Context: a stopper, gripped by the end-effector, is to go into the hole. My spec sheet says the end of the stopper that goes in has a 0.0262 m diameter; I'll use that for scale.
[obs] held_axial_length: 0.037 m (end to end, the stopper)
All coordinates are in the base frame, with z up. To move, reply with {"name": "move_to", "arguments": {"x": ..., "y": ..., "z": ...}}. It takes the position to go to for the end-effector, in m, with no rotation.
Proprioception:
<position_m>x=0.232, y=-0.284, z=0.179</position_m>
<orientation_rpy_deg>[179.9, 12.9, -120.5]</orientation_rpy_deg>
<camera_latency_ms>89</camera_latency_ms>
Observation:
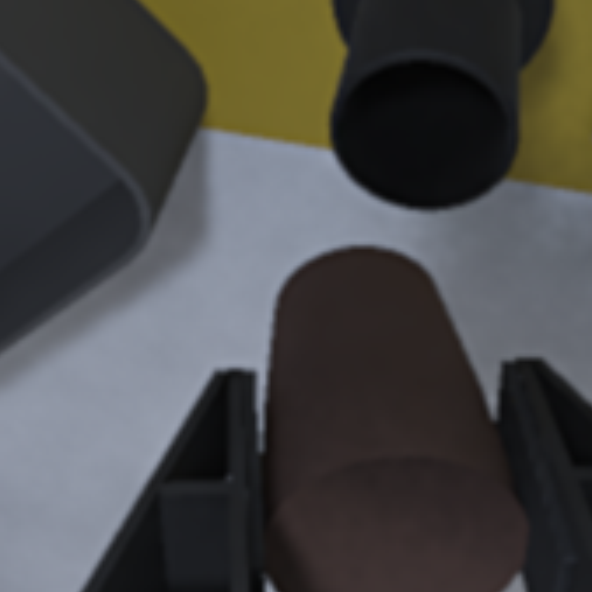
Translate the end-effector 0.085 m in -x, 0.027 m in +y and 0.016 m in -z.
{"name": "move_to", "arguments": {"x": 0.147, "y": -0.257, "z": 0.163}}
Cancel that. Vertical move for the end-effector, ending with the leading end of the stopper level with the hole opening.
{"name": "move_to", "arguments": {"x": 0.232, "y": -0.284, "z": 0.144}}
